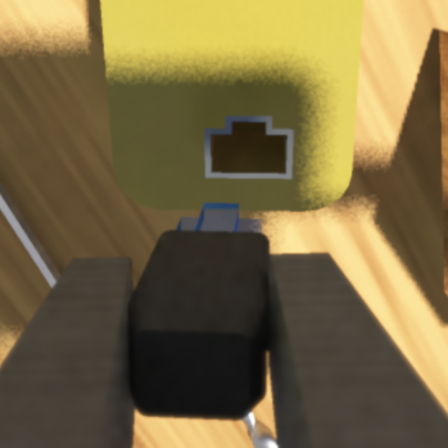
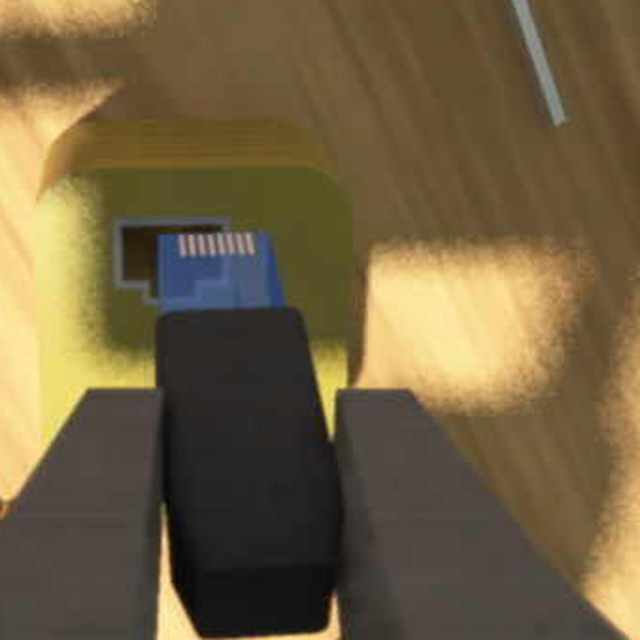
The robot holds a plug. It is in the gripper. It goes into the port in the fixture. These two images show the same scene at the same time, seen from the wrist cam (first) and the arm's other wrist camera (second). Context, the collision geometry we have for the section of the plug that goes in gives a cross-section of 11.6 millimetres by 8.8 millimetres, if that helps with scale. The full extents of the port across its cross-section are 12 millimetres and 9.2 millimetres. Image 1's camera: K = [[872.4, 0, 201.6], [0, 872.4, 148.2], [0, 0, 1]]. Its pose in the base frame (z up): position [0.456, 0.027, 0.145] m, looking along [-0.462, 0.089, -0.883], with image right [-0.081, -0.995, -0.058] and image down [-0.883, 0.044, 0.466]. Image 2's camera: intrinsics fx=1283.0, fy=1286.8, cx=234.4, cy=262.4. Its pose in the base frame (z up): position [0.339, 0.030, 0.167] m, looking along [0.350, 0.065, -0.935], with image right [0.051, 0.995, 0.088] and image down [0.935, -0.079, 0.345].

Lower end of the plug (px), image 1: (221, 239)
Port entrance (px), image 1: (248, 153)
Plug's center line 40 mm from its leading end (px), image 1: (196, 354)
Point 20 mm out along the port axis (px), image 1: (247, 222)
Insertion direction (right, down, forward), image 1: [0.06, -0.47, 0.88]
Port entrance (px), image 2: (172, 252)
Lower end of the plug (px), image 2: (213, 257)
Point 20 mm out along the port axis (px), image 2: (180, 317)
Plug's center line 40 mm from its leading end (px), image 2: (258, 554)
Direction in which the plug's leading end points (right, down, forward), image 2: [-0.10, -0.61, 0.79]
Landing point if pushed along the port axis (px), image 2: (203, 209)
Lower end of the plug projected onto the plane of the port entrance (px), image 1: (225, 182)
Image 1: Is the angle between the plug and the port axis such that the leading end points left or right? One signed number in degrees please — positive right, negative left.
2
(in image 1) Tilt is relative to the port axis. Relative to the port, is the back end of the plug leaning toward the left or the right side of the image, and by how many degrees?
Toward the left side, 2 degrees
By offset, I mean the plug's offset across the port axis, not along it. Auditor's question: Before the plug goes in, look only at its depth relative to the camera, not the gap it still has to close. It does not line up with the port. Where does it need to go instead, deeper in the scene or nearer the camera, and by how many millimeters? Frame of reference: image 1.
Nearer the camera, 5.5 mm
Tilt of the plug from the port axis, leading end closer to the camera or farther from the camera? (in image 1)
Farther
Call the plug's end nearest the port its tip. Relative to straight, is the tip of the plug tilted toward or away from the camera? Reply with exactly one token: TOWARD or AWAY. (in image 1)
AWAY
